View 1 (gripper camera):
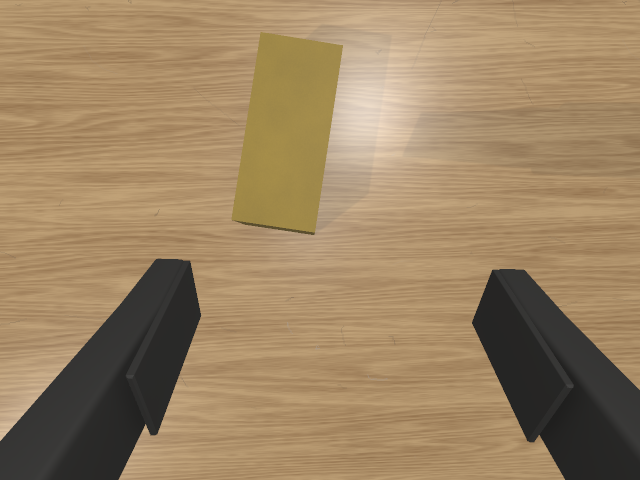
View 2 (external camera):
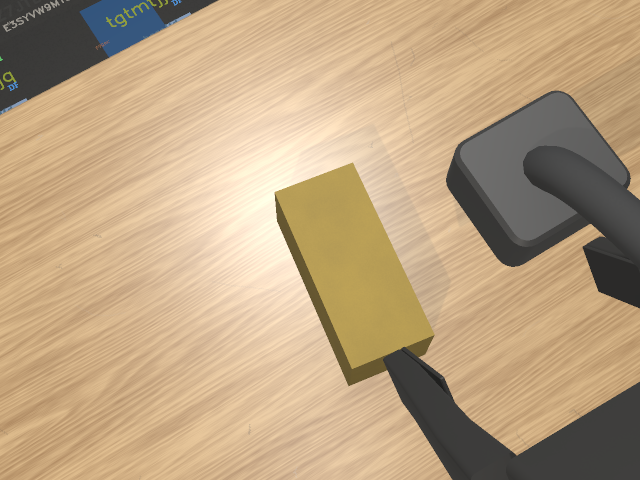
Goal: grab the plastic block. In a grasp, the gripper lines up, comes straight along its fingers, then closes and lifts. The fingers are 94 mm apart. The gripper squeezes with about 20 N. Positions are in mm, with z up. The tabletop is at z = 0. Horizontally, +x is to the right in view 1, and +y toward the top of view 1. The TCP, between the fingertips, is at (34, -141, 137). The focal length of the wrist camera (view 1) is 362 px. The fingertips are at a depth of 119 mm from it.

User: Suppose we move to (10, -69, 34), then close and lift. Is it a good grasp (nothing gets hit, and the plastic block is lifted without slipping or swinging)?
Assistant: Yes.

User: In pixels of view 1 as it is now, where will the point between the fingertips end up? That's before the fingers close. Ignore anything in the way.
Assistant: (286, 155)

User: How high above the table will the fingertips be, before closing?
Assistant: 34 mm

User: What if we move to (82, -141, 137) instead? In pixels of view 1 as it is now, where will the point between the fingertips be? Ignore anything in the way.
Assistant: (482, 292)

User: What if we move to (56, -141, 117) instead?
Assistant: (391, 286)
